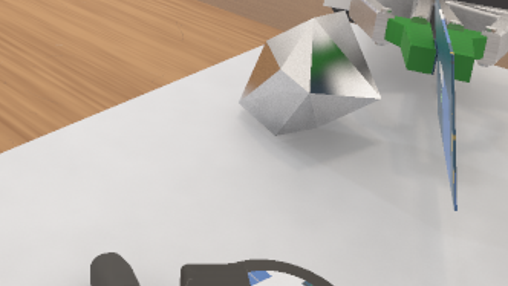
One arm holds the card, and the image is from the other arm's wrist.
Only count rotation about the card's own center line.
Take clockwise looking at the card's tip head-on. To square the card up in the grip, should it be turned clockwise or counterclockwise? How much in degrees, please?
clockwise, 11°
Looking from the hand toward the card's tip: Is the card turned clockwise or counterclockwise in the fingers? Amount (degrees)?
clockwise, 11°
